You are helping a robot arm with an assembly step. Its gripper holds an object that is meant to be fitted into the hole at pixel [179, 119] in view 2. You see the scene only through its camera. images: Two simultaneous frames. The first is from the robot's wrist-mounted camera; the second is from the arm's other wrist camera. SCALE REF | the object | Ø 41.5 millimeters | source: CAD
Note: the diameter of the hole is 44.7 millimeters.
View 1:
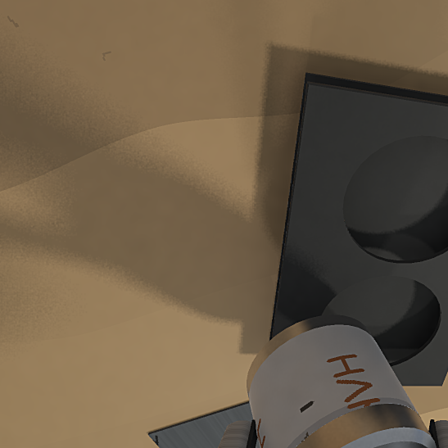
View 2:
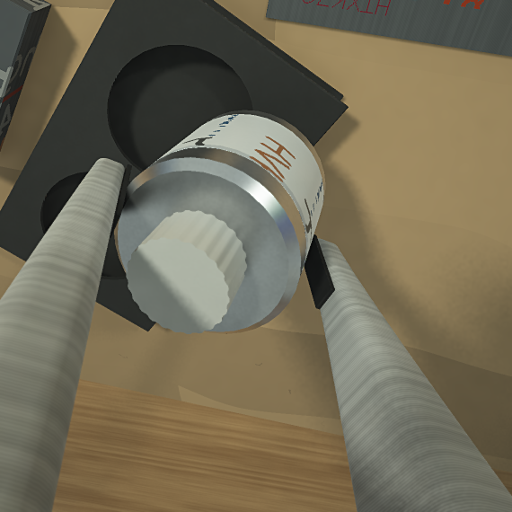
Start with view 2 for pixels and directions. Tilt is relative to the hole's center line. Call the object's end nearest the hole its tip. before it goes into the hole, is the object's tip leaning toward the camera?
no
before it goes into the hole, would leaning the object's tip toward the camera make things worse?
no
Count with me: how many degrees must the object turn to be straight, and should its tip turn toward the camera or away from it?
3 degrees, toward the camera.
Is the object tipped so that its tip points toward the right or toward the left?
Its tip points toward the right.
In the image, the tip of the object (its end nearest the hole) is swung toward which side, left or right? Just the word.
right
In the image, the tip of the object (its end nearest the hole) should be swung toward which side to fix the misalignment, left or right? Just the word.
left
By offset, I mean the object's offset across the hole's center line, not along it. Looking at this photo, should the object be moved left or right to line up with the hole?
It should be moved left.
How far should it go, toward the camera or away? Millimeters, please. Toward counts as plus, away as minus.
+7.3 mm
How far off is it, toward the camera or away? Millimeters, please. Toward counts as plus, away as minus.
-7.3 mm
